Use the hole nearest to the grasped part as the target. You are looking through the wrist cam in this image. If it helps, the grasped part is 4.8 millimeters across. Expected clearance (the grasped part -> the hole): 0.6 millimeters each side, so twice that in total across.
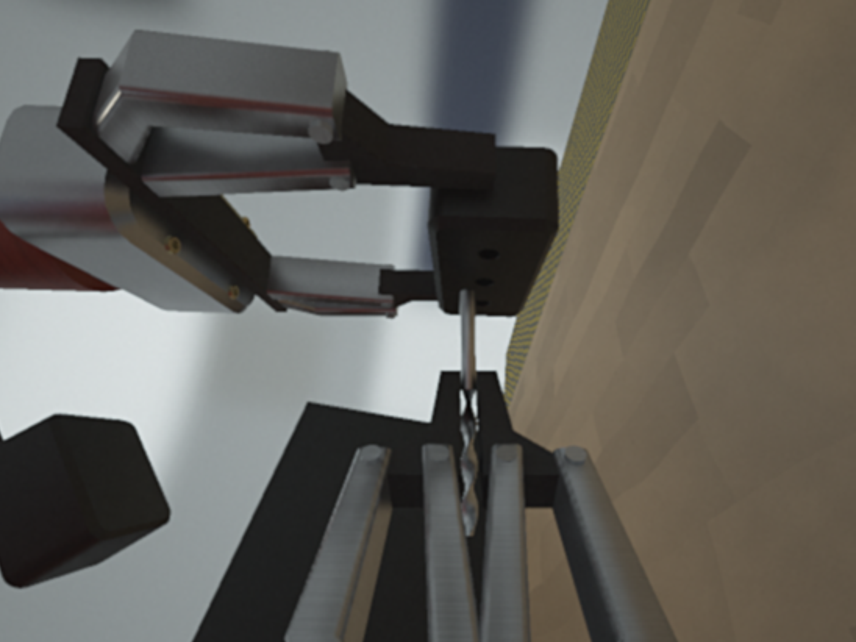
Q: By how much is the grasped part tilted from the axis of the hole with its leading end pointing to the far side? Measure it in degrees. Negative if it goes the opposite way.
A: 0
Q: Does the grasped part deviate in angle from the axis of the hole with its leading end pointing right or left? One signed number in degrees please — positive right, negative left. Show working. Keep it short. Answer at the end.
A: Leading end at (467, 290)
50 mm back along its center line: (469, 450)
If it were straight, that would be at (461, 450)
The difference has a component of 8.1 px right
At about 3.43 px/mm, that's 8.1 / 3.43 = 2.4 mm
Its tail end leans asin(2.4 / 50) = 3° that way, so its leading end points left
=> -3
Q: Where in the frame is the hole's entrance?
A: (484, 282)
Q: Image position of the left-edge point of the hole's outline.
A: (475, 282)
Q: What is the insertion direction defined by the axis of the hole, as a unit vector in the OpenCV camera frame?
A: [0.05, -0.97, 0.24]
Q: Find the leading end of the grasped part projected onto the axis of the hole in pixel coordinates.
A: (484, 291)
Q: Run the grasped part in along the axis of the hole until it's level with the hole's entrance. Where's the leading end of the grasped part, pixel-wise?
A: (468, 282)
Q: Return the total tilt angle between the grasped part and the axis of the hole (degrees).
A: 3 degrees
